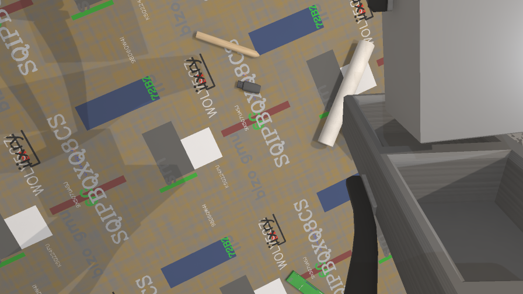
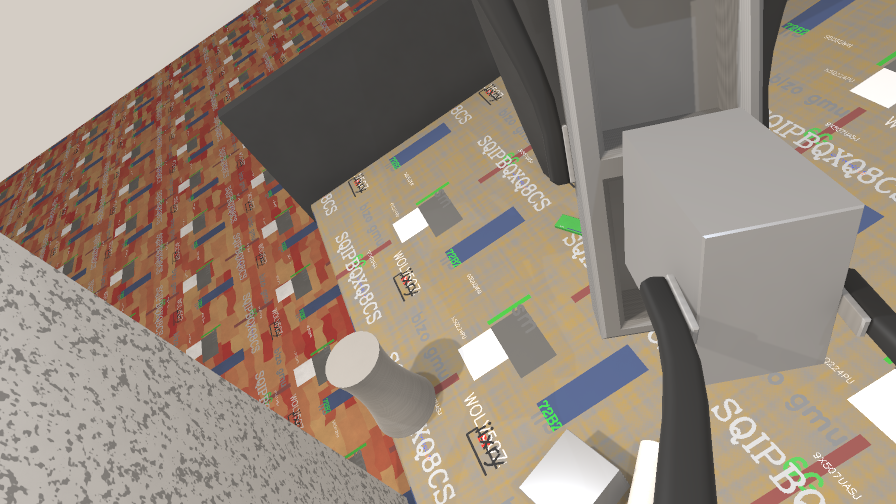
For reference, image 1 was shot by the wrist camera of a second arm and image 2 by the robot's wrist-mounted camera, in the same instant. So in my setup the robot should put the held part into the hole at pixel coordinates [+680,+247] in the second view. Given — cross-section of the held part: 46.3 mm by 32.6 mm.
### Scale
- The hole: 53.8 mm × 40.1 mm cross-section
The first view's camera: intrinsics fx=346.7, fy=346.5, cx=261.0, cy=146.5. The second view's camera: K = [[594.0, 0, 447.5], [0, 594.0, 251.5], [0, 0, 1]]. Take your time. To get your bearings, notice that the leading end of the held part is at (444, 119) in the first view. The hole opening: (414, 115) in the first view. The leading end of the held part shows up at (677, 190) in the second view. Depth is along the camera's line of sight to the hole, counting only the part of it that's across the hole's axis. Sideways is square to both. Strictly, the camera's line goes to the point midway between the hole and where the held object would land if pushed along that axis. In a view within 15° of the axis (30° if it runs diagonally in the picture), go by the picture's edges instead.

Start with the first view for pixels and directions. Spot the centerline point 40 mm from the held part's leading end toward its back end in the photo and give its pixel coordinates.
(446, 7)
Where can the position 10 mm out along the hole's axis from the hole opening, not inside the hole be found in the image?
(417, 94)
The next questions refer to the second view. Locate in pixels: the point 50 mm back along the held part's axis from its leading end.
(762, 297)
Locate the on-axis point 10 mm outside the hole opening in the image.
(690, 262)
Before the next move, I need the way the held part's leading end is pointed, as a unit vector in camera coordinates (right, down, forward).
[-0.07, -0.57, 0.82]
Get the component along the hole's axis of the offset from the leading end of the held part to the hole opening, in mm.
8.0 mm
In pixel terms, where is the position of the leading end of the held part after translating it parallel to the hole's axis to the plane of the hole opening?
(670, 181)
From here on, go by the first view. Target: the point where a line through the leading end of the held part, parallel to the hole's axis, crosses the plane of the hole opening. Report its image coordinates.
(440, 138)
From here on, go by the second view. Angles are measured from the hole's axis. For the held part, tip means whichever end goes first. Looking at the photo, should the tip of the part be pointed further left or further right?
It should be pointed further right.
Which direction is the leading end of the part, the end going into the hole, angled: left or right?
left
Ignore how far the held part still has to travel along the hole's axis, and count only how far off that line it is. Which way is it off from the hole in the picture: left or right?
Left
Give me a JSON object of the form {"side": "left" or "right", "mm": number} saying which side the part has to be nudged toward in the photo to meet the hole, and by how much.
{"side": "right", "mm": 7.3}
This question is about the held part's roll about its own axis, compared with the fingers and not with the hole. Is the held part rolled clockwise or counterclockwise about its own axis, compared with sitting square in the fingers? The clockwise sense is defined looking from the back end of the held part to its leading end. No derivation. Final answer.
Counterclockwise
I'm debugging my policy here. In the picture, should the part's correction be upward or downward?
Downward
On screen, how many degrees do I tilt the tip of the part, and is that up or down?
7°, down
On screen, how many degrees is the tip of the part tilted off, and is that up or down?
7°, up
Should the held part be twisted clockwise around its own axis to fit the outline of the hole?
No
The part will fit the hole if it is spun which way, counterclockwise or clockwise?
counterclockwise
